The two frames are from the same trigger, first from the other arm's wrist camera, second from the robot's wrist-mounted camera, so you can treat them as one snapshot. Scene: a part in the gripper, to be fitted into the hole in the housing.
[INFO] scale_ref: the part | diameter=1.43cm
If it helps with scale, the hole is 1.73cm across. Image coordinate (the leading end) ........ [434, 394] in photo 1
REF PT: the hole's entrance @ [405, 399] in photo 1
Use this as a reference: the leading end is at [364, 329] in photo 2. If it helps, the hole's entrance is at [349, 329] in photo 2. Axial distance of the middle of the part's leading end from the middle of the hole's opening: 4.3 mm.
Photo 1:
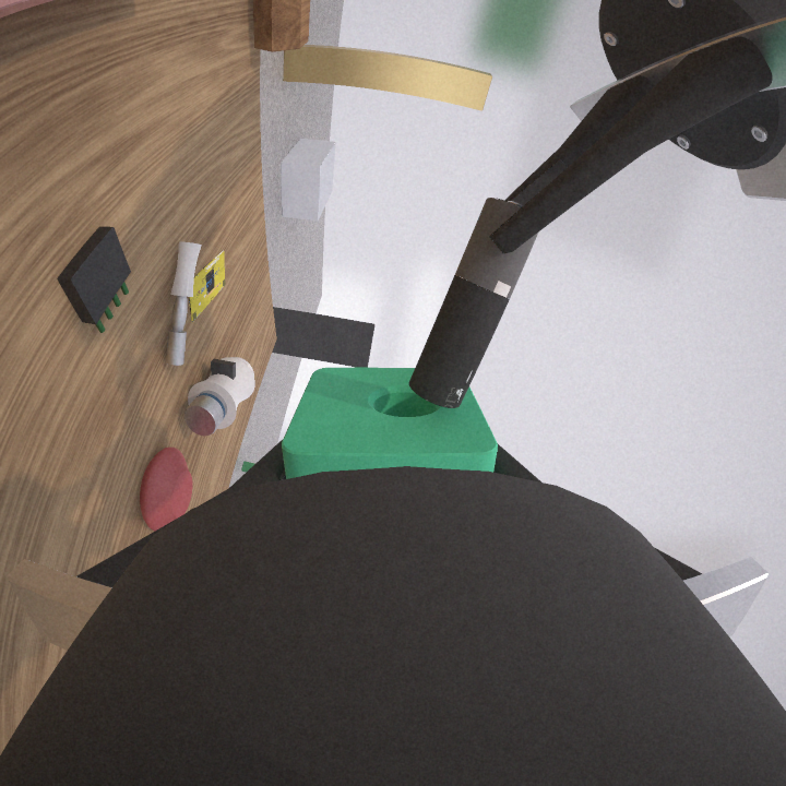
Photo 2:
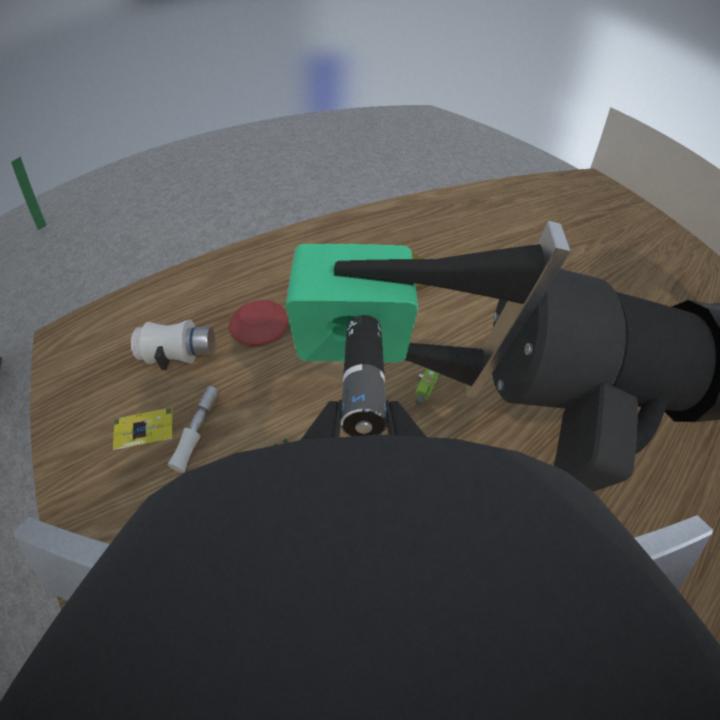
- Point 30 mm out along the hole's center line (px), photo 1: [408, 289]
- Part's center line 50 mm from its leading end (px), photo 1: [515, 209]
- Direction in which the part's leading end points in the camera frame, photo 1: [-0.36, 0.87, 0.34]
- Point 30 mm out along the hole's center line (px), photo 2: [348, 394]
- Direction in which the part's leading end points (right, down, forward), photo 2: [0.01, -0.63, 0.77]
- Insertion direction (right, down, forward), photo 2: [0.01, -0.86, 0.51]
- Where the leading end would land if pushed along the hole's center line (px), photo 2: [364, 320]
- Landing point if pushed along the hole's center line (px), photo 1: [433, 409]
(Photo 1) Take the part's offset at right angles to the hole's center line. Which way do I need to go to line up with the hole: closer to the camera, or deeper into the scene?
Deeper into the scene.
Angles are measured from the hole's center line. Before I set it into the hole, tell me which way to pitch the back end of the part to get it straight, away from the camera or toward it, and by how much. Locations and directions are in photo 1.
Toward the camera by 3°
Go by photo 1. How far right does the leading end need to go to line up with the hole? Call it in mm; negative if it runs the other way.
-8
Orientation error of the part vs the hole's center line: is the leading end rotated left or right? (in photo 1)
Left
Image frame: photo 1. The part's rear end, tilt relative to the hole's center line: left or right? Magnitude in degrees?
Right, 20°
